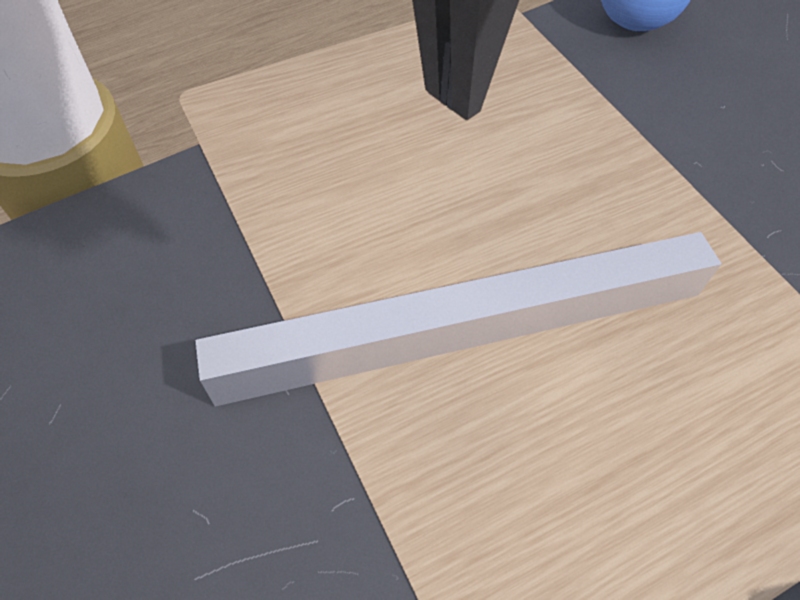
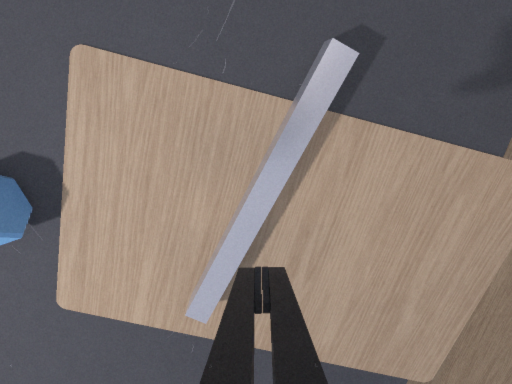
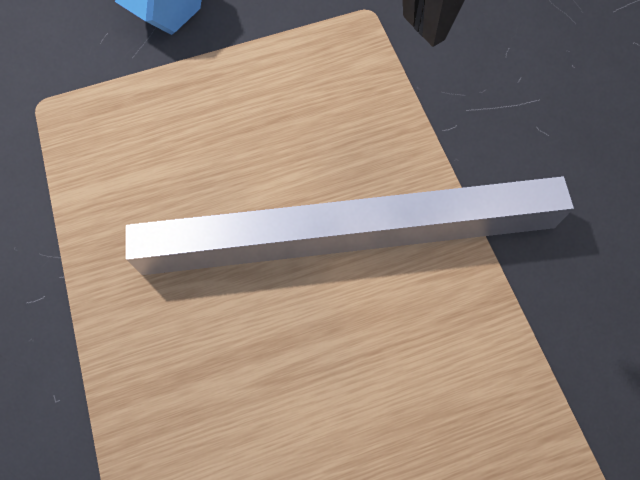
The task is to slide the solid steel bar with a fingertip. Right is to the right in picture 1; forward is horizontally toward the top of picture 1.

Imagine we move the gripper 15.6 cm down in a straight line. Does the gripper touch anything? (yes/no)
yes
